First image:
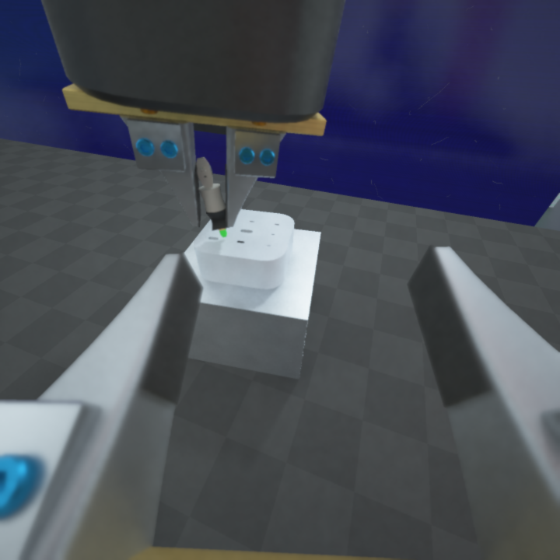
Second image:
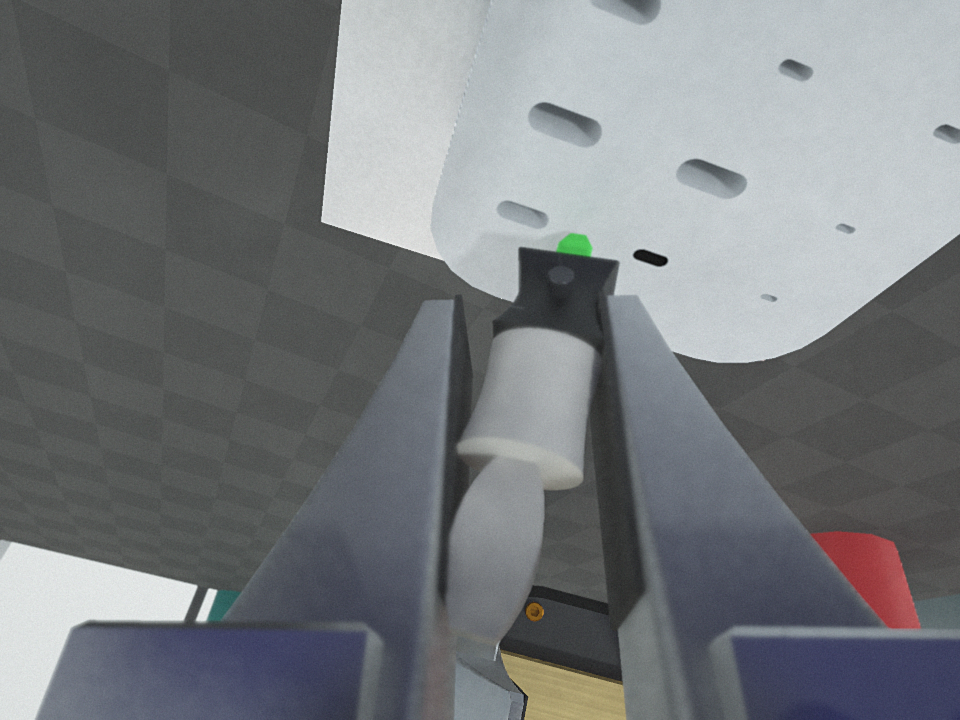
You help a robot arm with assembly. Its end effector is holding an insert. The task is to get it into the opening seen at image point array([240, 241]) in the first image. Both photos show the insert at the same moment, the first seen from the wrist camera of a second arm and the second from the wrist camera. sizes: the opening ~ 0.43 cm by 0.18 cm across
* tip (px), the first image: (224, 236)
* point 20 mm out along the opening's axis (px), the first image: (237, 208)
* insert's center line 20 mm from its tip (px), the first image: (214, 203)
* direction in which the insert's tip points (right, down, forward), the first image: [0.12, 0.73, 0.67]
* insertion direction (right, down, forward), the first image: [-0.02, 0.74, 0.67]
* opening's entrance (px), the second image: (650, 258)
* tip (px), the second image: (578, 236)
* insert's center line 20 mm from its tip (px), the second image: (539, 381)
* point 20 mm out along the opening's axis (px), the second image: (660, 406)
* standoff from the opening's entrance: 1.4 mm
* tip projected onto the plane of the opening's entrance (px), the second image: (578, 227)
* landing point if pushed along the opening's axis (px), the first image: (224, 239)

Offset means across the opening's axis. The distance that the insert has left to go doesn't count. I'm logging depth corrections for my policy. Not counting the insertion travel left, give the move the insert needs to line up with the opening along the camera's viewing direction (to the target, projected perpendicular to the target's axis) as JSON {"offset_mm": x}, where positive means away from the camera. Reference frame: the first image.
{"offset_mm": -4.2}

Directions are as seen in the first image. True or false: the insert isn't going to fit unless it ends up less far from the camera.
True

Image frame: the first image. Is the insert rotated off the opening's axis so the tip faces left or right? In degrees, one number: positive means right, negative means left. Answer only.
+8

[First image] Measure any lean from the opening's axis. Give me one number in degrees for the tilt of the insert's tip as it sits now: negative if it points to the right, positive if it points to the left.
-8°

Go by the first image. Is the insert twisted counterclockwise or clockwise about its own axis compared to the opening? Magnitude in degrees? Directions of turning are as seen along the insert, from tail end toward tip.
counterclockwise, 21 degrees

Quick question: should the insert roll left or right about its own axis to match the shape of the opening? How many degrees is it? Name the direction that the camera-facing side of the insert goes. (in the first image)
left, 21 degrees

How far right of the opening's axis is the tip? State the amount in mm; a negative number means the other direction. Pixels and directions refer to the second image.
-7.8

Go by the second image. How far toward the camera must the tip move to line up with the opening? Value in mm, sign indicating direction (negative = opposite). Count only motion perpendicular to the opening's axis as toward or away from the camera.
-5.1

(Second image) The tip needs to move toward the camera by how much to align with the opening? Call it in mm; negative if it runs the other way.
-5.1
